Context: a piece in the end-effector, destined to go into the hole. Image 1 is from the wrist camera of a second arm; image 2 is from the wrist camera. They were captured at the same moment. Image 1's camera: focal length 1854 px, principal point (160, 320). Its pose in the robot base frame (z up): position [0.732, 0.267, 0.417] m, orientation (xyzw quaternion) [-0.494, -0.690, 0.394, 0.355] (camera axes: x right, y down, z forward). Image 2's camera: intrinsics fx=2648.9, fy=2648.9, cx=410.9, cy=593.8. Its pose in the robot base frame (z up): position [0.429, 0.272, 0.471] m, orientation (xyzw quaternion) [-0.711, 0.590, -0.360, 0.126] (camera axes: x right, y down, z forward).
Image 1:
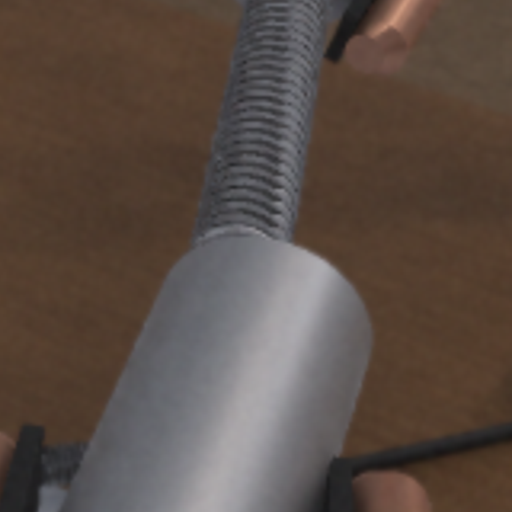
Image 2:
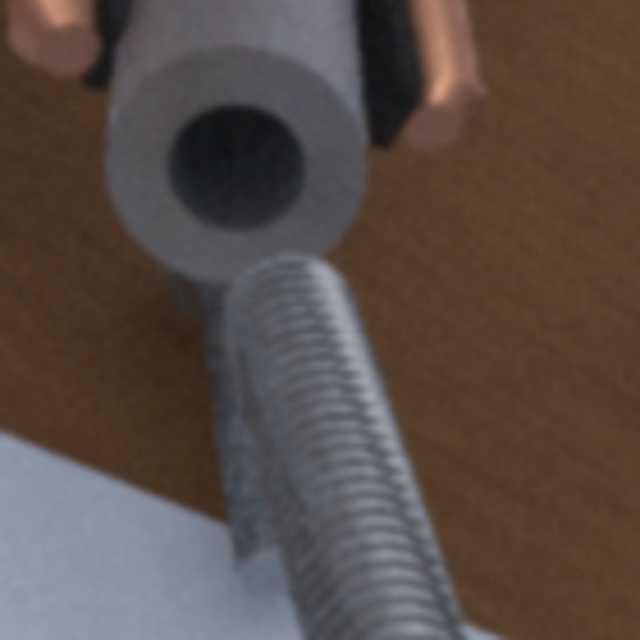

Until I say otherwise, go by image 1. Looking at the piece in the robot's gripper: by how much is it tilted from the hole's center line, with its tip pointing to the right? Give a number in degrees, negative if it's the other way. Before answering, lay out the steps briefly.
Tip at (236, 268)
30 mm back along its center line: (271, 90)
If it were straight, that would be at (305, 103)
The difference has a component of 36.5 px to the left
At about 9.23 px/mm, that's 36.5 / 9.23 = 4.0 mm
Its tail end leans asin(4.0 / 30) = 8° that way, so its tip points to the right
Answer: 8
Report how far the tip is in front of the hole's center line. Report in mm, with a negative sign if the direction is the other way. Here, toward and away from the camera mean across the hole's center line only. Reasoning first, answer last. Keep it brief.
Image 1: tip at (236, 268), hole at (264, 325)
Image 2: tip at (288, 312), hole at (236, 168)
Let g be the gap along the axis, d the offset away from image 1's camera, and s the offset to the right in image 1
s ≈ -4.4 mm
In image 1 it looks 4.2 mm out along the axis: 0.66 g - 0.75 d - 0.01 s = 4.2
In image 2 it looks 10.3 mm out along the axis: 0.43 g + 0.9 d - 0.09 s = 10.3
Solving: g = 12.2 mm, d = 5.2 mm
Answer: -5.2
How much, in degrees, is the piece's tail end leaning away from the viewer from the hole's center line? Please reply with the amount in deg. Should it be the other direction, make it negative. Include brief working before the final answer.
Tip at (236, 268)
30 mm back along its center line: (271, 90)
If it were straight, that would be at (305, 103)
The difference has a component of 0.8 px toward the viewer
At about 7.66 px/mm, that's 0.8 / 7.66 = 0.1 mm
Its tail end leans asin(0.1 / 30) = 0° that way
Answer: 0
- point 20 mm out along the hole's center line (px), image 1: (313, 198)
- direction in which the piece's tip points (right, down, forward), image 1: [-0.15, 0.66, -0.73]
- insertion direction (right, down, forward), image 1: [-0.28, 0.62, -0.74]
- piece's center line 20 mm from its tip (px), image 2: (331, 459)
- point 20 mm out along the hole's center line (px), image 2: (235, 295)
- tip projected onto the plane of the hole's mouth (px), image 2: (286, 236)
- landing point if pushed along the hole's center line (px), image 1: (204, 346)
